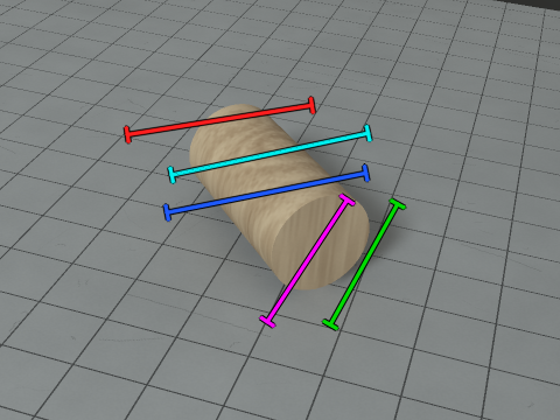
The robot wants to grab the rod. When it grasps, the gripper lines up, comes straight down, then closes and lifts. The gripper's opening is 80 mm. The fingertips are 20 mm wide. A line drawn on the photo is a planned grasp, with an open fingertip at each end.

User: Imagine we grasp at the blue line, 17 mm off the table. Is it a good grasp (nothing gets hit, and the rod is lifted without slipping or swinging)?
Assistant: Yes.
